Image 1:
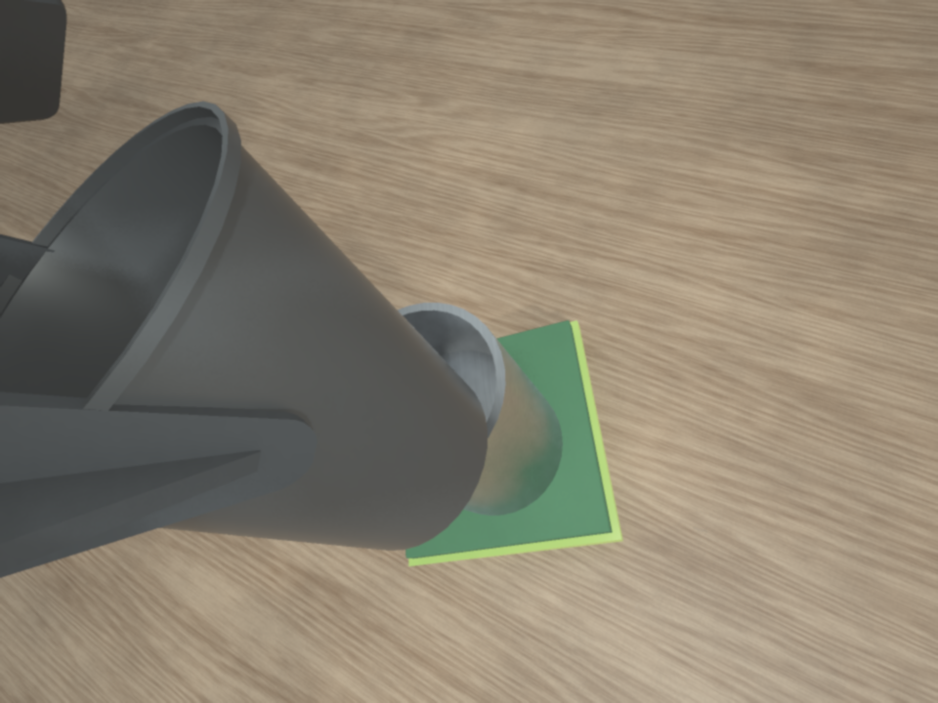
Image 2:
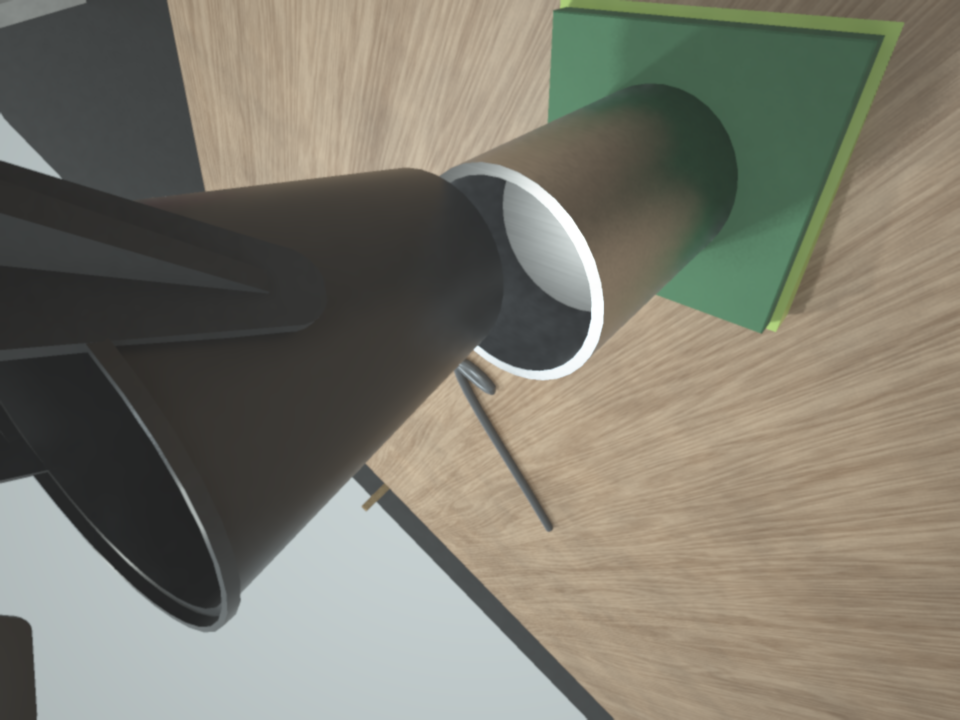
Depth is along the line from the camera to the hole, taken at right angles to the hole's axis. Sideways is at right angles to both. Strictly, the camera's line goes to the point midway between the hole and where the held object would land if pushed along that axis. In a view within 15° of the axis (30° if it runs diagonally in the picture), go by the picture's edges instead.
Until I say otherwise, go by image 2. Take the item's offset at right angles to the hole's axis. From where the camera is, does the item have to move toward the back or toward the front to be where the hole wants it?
front
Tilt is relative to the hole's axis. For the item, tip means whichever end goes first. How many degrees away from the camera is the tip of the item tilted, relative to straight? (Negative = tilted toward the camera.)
12°
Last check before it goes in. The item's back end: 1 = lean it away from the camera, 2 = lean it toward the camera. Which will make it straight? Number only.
1
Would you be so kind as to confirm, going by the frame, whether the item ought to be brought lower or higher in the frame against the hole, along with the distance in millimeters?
Lower, 12.7 mm
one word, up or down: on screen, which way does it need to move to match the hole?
down
